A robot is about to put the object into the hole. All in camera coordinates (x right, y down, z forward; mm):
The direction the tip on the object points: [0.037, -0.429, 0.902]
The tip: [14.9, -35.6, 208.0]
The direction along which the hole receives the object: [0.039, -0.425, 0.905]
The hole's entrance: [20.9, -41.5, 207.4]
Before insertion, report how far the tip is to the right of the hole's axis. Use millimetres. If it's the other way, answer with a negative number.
-5.9
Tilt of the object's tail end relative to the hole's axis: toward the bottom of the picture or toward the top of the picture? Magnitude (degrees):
0°
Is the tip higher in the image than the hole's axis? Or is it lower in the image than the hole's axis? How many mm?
Lower, 5.6 mm
